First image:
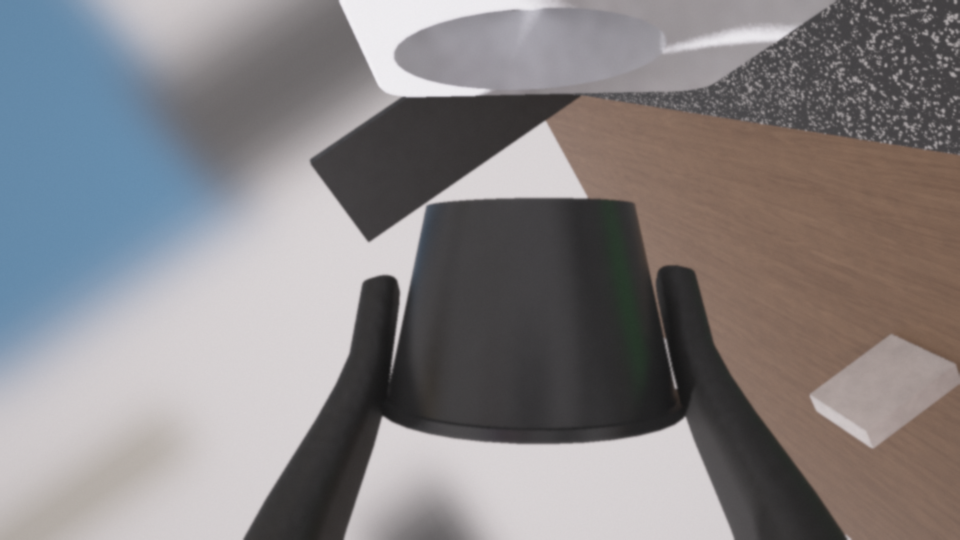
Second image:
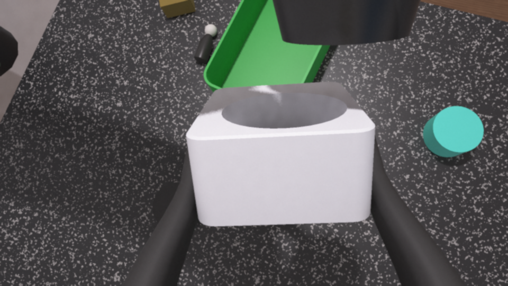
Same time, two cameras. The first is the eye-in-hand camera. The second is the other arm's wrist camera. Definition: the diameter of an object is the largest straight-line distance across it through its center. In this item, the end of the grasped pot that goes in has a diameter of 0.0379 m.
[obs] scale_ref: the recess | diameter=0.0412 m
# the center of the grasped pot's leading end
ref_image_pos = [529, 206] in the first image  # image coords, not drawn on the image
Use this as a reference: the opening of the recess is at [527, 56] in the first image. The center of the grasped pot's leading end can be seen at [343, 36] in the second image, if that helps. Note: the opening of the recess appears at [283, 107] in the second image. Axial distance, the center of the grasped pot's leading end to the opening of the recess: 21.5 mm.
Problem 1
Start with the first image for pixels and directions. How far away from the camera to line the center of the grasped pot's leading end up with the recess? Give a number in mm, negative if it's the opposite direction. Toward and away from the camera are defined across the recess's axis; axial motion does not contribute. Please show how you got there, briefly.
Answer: The first image: leading end at [529, 206], recess at [527, 56]
The second image: leading end at [343, 36], recess at [283, 107]
Let g be the gap along the axis, d the offset away from the first image's camera, and s the offset to the right in the first image
s ≈ -0.4 mm
In the first image it looks 26.1 mm out along the axis: 0.96 g + 0.28 d = 26.1
In the second image it looks 19.5 mm across the axis (right is positive): 0.99 d - 0.12 s = 19.5
Solving: g = 21.5 mm, d = 19.6 mm
Answer: -19.6
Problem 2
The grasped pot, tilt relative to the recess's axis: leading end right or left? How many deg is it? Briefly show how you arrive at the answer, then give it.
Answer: Leading end at [529, 206]
30 mm back along its center line: [529, 368]
If it were straight, that would be at [533, 368]
The difference has a component of 3.8 px left
At about 5.43 px/mm, that's 3.8 / 5.43 = 0.7 mm
Its back end leans asin(0.7 / 30) = 1° that way, so its leading end points right
Answer: right, 1 deg
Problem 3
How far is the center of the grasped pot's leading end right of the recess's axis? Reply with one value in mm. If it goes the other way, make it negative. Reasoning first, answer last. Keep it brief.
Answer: Leading end at [529, 206], recess at [527, 56]
Gap along the axis ≈ 21.5 mm
Pushed straight in, it lands at [526, 88]
Its miss has a component of 2.4 px left
Scale that way ≈ 5.96 px/mm
Offset = 2.4 / 5.96 = 0.4 mm
Answer: -0.4
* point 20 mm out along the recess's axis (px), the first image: [531, 187]
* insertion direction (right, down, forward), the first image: [-0.03, -1.00, -0.02]
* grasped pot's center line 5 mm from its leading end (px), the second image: [343, 19]
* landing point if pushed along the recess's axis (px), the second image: [342, 103]
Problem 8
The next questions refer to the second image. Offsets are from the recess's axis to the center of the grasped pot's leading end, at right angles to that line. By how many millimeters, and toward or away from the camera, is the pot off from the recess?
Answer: 3.7 mm away from the camera.
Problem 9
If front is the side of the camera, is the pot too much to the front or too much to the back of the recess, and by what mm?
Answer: Too much to the back, 3.7 mm.
